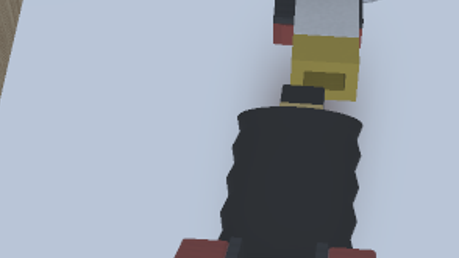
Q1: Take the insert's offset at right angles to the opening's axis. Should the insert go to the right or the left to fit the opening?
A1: It should go to the right.
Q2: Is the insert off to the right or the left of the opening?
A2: It's off to the left.
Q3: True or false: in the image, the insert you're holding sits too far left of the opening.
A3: True
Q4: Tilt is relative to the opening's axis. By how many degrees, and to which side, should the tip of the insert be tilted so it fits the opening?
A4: 3° to the left
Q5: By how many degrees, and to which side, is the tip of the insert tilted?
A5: 3° to the right
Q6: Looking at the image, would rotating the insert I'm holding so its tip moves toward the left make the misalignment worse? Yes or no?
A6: No
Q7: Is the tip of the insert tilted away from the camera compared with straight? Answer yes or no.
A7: no
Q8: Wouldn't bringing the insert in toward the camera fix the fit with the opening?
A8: No
